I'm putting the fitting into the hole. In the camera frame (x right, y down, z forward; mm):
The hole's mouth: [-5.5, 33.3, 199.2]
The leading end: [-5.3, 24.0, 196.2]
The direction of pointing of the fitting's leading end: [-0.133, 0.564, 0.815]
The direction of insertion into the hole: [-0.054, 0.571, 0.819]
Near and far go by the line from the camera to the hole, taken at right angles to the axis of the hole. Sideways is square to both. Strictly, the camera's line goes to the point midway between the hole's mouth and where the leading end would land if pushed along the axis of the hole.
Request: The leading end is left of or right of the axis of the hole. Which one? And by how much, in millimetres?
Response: left, 0.5 mm

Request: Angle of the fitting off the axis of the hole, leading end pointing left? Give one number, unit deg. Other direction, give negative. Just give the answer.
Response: +5

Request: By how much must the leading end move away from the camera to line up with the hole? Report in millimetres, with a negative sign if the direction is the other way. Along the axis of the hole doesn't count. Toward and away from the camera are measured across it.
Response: -5.9
